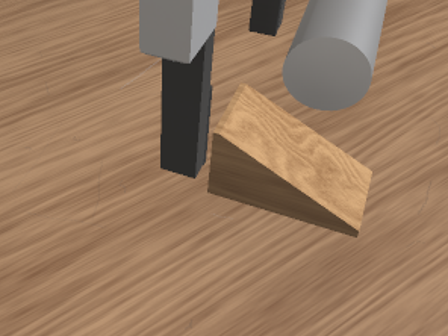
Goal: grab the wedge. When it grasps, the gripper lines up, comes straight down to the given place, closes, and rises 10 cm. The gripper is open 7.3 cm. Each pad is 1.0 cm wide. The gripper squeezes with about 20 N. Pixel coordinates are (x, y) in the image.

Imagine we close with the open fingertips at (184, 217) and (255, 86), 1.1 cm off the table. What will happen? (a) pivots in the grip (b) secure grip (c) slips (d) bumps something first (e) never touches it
b
